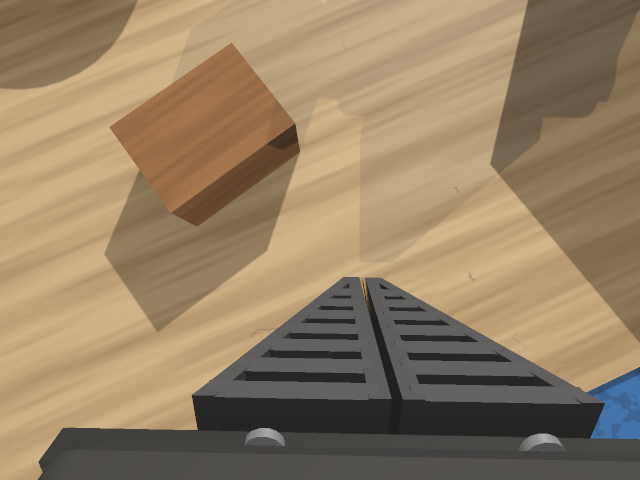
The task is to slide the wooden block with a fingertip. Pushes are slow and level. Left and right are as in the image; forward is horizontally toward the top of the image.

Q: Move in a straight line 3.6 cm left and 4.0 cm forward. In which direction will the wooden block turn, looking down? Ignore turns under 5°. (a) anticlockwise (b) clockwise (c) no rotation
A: c

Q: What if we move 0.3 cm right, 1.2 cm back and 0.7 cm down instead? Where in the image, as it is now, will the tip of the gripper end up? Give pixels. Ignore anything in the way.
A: [370, 345]

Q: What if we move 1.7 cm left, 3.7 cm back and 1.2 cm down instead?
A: [300, 433]

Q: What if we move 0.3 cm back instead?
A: [360, 312]

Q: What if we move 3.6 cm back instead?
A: [362, 446]
